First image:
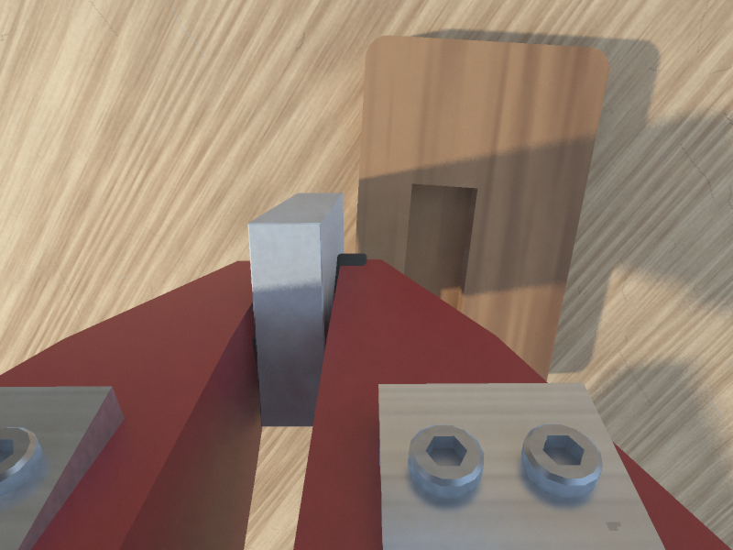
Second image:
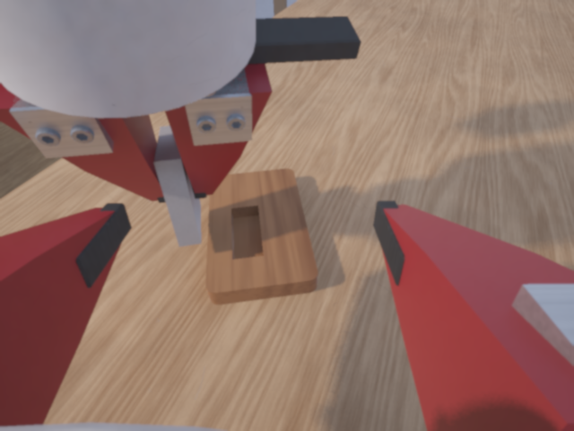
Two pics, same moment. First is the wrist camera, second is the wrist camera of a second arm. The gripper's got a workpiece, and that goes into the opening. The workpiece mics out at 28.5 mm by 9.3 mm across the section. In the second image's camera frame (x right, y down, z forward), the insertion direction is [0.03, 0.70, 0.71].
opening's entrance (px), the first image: (436, 260)
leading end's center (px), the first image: (322, 261)
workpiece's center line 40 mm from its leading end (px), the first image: (291, 325)
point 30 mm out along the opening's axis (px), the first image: (448, 313)
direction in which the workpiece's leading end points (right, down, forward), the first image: [0.02, -0.25, 0.97]
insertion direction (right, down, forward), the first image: [0.06, -0.33, 0.94]
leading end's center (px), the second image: (190, 223)
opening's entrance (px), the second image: (246, 230)
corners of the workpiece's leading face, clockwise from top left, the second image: (181, 206), (200, 204), (201, 243), (179, 247)
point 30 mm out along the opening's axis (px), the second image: (238, 182)
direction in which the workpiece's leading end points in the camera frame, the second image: [0.01, 0.77, 0.64]
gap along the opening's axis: 8.2 mm
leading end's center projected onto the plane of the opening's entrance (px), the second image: (194, 235)
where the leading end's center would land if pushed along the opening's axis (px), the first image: (327, 249)
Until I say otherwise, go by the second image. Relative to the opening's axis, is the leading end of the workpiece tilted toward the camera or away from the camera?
toward
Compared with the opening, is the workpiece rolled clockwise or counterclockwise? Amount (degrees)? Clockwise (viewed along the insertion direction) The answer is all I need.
counterclockwise, 4°
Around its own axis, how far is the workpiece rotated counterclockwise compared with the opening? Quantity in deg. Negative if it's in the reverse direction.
4
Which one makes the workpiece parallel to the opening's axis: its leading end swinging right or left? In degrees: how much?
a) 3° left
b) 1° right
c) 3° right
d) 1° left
c
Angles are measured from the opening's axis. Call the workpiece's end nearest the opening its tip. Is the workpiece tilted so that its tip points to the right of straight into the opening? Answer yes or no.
no
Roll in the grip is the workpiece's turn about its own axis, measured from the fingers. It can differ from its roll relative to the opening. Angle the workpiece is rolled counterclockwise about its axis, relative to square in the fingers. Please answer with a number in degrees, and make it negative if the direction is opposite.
0
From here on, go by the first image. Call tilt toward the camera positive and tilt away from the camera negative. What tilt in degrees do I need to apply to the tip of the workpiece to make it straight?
+5°
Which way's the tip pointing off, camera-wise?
Away from the camera.
